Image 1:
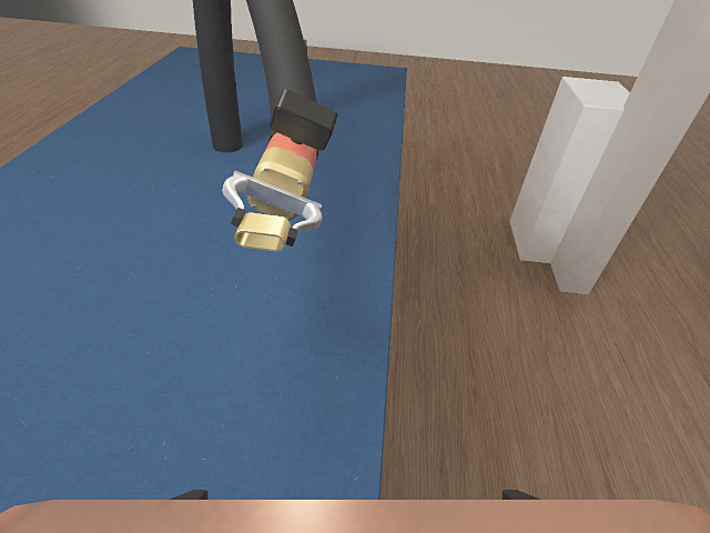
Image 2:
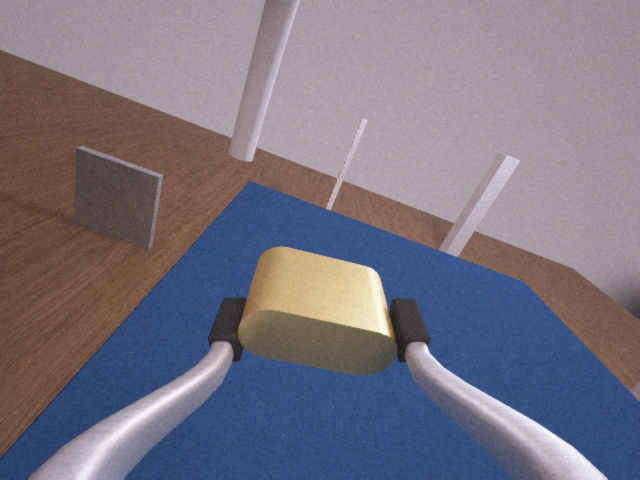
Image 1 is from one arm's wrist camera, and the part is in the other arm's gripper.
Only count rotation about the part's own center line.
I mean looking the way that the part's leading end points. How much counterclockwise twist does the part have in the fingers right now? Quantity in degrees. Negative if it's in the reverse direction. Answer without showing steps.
-16
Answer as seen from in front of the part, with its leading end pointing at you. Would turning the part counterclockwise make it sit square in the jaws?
No
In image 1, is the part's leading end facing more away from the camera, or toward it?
Toward
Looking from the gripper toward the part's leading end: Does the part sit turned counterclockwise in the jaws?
No
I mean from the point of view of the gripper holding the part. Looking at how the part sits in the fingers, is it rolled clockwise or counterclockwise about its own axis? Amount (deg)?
16° clockwise
